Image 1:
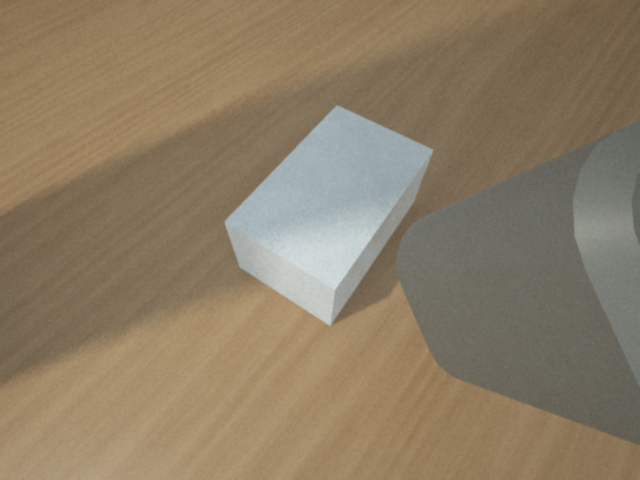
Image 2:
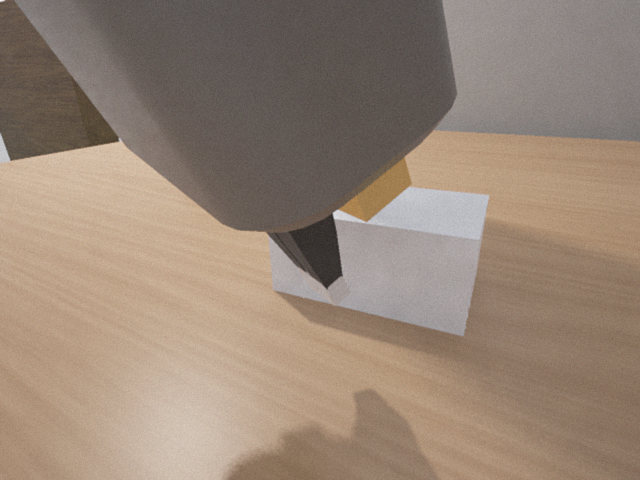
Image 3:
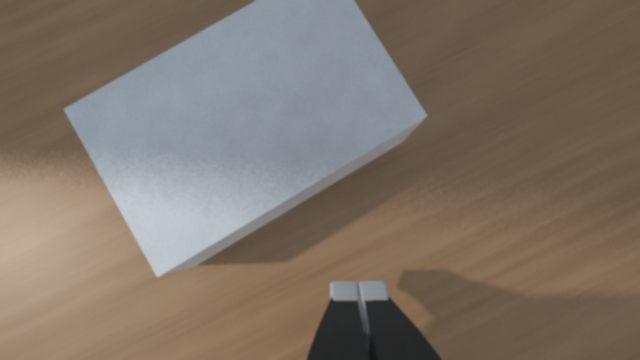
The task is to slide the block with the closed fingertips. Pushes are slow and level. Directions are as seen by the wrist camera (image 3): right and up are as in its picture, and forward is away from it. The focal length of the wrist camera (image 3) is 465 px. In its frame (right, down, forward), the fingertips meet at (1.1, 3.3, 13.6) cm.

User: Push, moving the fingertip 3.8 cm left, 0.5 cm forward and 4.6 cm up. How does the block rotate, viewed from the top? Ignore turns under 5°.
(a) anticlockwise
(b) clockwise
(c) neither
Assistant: b
